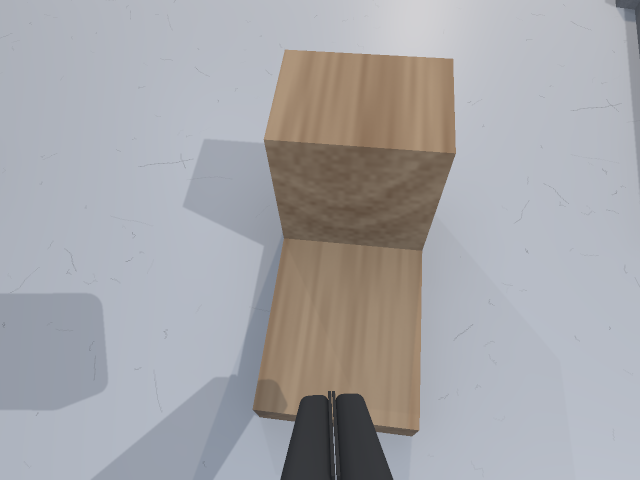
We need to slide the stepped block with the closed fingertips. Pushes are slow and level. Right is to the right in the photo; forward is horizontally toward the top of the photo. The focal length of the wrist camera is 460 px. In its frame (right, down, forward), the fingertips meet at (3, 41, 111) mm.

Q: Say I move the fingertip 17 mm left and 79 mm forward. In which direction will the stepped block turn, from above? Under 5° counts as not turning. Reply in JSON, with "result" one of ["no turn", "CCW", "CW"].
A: {"result": "CW"}

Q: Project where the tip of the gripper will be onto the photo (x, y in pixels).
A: (276, 156)

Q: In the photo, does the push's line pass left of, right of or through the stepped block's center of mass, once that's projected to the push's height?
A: Left of it
